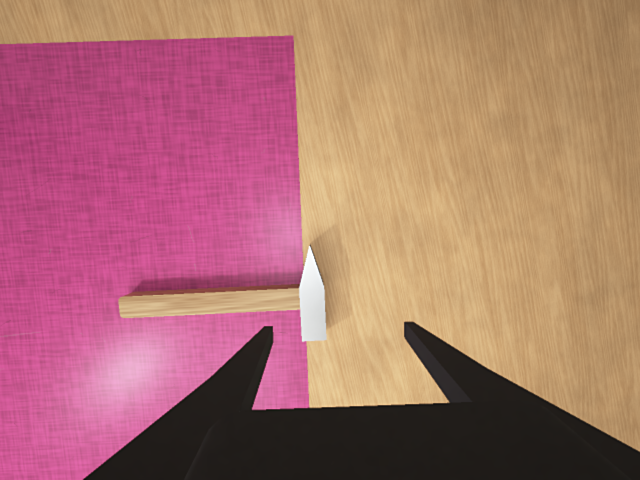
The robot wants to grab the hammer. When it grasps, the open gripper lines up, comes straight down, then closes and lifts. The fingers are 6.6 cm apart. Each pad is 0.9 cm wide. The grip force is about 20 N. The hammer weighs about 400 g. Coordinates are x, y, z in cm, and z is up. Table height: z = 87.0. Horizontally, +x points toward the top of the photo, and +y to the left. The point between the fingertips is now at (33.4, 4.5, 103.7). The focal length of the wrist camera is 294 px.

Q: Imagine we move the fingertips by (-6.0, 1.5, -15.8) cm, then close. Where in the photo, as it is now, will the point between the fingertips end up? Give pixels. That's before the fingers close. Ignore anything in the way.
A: (312, 326)

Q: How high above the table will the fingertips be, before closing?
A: 0.9 cm

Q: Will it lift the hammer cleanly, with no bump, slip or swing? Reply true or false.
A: true

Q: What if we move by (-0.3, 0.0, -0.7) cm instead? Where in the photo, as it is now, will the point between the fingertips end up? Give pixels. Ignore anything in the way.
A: (337, 331)

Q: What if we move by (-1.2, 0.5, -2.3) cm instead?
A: (326, 335)

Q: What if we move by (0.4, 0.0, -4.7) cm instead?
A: (333, 296)

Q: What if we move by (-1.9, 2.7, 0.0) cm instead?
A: (286, 367)
